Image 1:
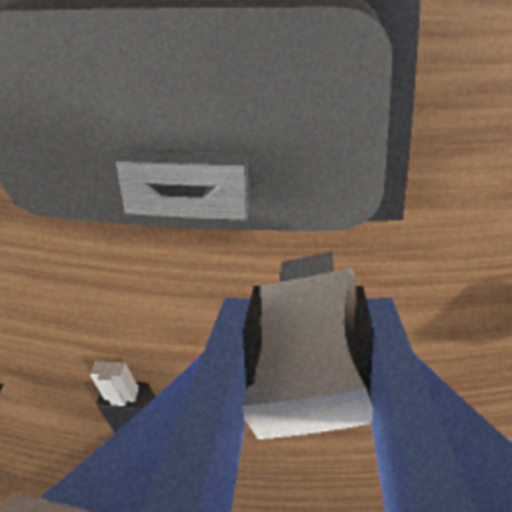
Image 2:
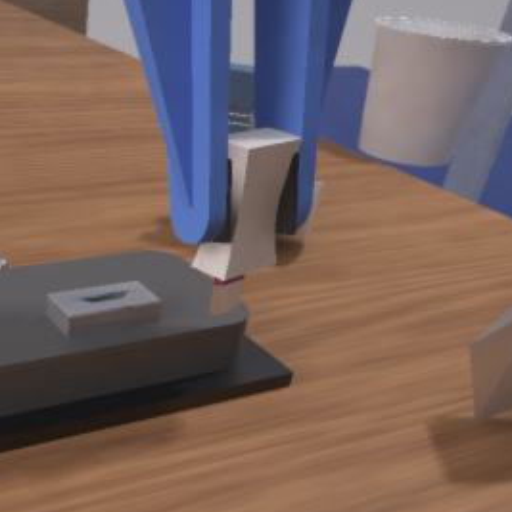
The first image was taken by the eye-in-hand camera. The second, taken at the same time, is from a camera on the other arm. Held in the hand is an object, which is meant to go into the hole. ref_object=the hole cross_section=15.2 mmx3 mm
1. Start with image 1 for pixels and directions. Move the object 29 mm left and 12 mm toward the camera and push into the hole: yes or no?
No. Turn the object 15° clockwise, as seen from its tail end. Then make that move, and guide it straight in.
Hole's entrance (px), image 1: (180, 192)
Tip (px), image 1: (307, 259)
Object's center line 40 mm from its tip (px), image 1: (308, 406)
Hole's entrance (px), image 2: (105, 296)
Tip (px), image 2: (225, 310)
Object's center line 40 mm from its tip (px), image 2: (257, 147)
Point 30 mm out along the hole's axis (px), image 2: (116, 179)
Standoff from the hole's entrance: 0 mm
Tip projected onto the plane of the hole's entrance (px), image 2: (225, 311)
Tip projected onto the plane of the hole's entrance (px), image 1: (307, 258)
